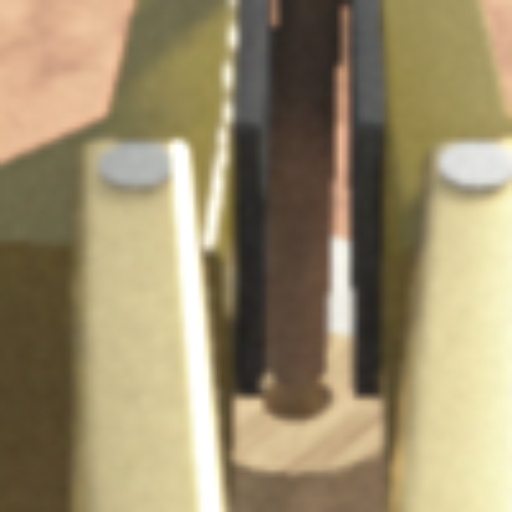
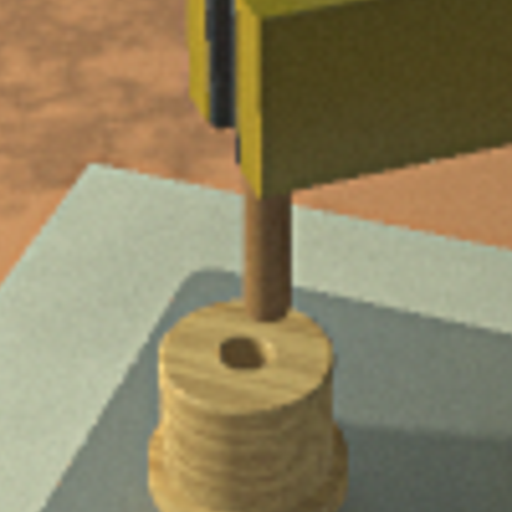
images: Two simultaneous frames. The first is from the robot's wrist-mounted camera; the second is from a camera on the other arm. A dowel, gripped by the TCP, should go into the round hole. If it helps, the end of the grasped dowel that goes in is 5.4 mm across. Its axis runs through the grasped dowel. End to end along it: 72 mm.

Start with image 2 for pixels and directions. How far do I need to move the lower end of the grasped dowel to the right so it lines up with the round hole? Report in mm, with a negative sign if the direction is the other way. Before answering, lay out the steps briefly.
Bottom at (267, 308), round hole at (246, 353)
Gap along the axis ≈ 5.8 mm
Pushed straight in, it lands at (267, 346)
Its miss has a component of 21.8 px to the right
Scale that way ≈ 8.51 px/mm
Offset = 21.8 / 8.51 = 2.6 mm
Answer: -2.6
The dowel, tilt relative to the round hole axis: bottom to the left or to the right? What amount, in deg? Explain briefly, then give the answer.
Bottom at (267, 308)
10 mm back along its center line: (267, 238)
If it were straight, that would be at (266, 240)
The difference has a component of 1.1 px to the right
At about 8.84 px/mm, that's 1.1 / 8.84 = 0.1 mm
Its tail end leans asin(0.1 / 10) = 1° that way, so its bottom points to the left
Answer: left, 1°
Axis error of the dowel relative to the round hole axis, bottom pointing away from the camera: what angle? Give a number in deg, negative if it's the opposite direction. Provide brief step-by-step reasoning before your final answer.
If it were straight, the dowel would be seen about 50° from end-on
It's seen about 52° from end-on
Its tail end leans 52 - 50 = 2° further from the camera, so its bottom points nearer to the camera
Answer: -2
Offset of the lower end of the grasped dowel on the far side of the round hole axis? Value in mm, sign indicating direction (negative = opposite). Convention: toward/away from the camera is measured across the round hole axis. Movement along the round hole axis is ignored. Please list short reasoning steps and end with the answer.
Image 2: bottom at (267, 308), round hole at (246, 353)
Image 1: bottom at (296, 365), round hole at (295, 397)
Let g be the gap along the axis, d the offset away from image 2's camera, and s the offset to the right in image 2
s ≈ 2.6 mm
In image 2 it looks 5.1 mm out along the axis: 0.75 g + 0.66 d = 5.1
In image 1 it looks 0.1 mm across the axis (right is positive): 0.93 d - 0.37 s = 0.1
Solving: g = 5.8 mm, d = 1.1 mm
Answer: 1.1
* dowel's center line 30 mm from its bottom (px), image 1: (306, 69)
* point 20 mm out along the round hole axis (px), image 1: (294, 210)
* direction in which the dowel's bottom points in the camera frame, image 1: [-0.03, 0.92, 0.39]
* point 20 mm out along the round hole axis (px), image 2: (243, 217)
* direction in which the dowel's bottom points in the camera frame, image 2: [0.04, 0.84, 0.54]
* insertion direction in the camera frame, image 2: [0.06, 0.82, 0.57]
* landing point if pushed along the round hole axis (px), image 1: (296, 418)
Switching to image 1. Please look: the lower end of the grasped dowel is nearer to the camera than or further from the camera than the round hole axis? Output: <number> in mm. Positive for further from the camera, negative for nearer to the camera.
-2.8
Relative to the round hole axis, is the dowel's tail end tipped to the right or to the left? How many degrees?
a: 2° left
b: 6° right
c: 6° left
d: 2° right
d
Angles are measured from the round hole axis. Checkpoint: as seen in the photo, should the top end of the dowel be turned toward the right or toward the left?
left
